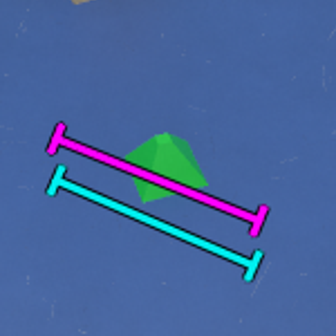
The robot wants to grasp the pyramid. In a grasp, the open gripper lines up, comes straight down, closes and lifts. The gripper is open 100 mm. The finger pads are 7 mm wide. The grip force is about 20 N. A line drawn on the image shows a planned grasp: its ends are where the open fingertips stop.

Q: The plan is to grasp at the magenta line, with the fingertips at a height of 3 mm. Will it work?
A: No
